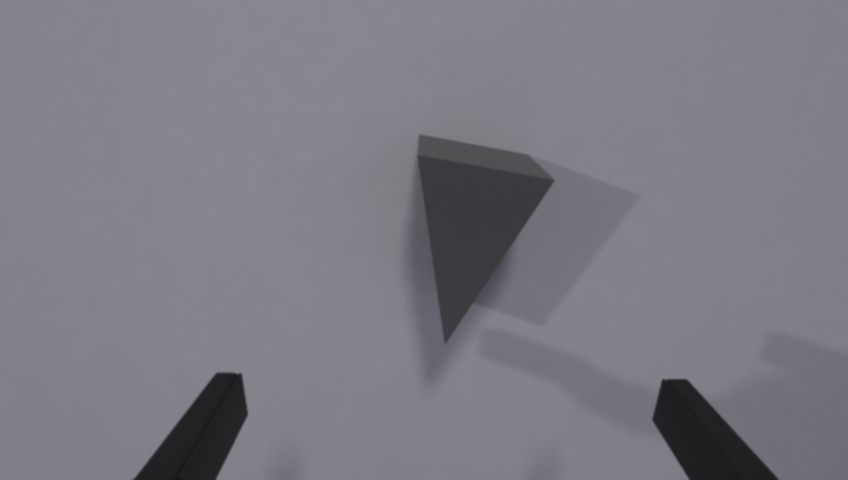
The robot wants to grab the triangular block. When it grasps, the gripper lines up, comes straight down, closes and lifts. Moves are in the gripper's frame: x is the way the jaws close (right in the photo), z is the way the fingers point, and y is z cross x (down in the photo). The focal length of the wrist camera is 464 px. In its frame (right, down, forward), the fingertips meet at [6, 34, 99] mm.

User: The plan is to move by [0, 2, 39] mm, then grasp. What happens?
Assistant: It's held firmly, and lifts cleanly.

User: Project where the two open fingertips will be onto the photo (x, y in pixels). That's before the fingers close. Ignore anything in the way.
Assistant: [293, 310] and [592, 314]

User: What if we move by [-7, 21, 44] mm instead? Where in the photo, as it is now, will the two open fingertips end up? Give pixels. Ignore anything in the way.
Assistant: [279, 353] and [556, 357]

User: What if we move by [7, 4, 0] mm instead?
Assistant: [281, 411] and [685, 416]
